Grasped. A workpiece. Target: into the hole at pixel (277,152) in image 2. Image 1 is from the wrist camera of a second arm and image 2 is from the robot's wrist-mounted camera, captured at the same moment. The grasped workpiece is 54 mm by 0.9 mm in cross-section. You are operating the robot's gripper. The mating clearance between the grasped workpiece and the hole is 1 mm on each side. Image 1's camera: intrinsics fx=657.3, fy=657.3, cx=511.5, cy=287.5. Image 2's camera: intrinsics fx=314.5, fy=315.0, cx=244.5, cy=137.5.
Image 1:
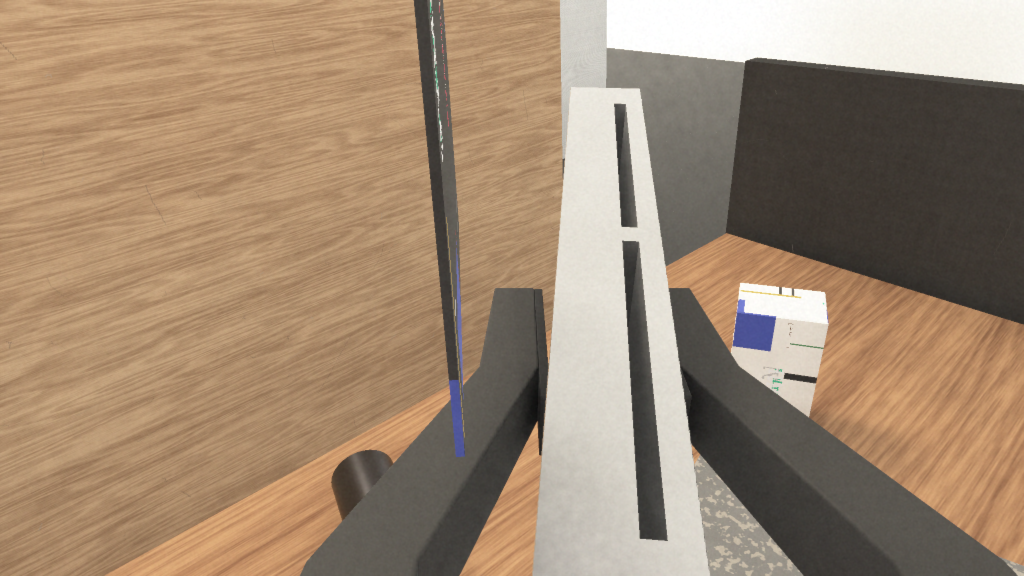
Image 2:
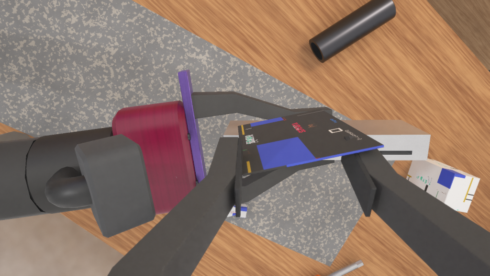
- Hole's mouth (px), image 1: [639, 353]
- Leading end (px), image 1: [457, 311]
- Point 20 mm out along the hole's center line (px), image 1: [656, 230]
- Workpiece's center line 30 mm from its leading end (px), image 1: [440, 88]
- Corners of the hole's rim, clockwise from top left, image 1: [622, 240], [639, 241], [667, 541], [639, 538]
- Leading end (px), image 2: [279, 118]
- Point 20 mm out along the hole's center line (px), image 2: [278, 162]
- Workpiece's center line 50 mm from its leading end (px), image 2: [294, 137]
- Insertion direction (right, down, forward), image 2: [0.06, -0.27, 0.96]
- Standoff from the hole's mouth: 5 mm
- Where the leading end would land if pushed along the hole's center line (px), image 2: [278, 116]
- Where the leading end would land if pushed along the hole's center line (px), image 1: [460, 340]

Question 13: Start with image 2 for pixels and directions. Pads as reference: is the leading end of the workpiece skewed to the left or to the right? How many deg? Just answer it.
Left, 4°

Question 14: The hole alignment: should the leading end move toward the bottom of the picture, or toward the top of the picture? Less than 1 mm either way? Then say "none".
Down

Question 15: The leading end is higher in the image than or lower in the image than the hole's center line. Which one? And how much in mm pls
Higher, 25 mm

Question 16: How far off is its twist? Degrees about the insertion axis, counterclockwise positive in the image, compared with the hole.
+10

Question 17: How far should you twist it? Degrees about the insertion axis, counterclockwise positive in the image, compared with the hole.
-10

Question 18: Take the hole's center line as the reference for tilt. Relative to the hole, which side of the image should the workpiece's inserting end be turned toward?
Right

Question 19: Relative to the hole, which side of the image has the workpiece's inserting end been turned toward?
Left

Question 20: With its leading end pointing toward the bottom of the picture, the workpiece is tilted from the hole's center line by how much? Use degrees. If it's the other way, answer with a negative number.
1

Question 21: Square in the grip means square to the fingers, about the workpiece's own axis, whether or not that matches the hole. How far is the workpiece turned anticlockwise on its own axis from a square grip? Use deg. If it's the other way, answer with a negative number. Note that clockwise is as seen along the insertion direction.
10

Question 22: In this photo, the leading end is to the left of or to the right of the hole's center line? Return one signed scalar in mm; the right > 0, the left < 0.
0

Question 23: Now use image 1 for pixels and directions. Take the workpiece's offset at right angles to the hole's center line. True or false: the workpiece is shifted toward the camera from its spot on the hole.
False

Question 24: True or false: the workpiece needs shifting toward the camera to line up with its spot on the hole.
True

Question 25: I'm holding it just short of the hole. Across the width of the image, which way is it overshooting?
To the left.
